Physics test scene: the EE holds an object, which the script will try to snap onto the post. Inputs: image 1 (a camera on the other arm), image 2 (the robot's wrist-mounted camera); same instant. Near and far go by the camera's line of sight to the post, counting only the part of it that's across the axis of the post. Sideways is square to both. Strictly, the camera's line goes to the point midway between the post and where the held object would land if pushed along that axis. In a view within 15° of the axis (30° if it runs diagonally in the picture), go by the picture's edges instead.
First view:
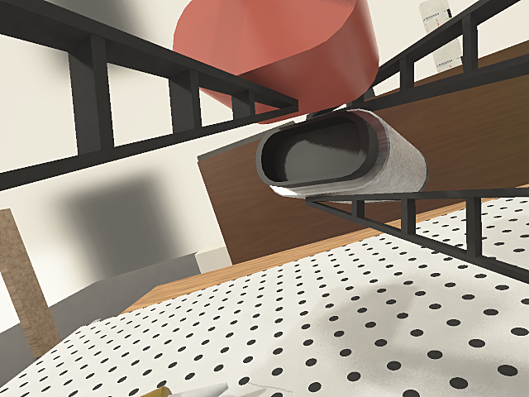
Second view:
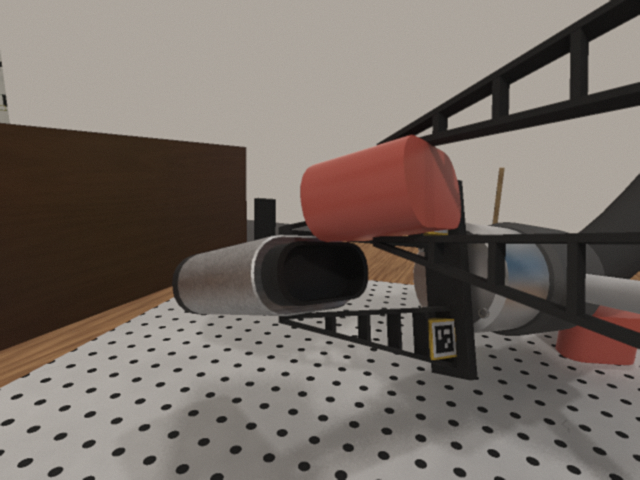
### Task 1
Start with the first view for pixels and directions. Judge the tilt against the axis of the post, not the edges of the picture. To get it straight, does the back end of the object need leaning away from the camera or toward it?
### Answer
Away from the camera

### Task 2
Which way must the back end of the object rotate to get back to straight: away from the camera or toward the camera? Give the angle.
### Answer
Away from the camera, 9°

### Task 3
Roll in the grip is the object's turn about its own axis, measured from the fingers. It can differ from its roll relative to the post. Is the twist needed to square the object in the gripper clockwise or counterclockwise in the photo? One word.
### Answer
clockwise

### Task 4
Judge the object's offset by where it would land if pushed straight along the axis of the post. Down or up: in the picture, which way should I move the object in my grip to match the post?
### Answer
down

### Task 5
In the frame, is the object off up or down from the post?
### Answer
up

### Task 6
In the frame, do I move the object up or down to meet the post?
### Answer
down

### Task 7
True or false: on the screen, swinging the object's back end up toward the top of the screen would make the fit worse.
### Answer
True

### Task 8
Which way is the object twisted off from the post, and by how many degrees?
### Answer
Counterclockwise, 3°

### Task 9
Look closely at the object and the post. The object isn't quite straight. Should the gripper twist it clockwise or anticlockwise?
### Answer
clockwise

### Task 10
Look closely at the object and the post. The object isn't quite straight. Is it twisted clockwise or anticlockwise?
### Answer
anticlockwise
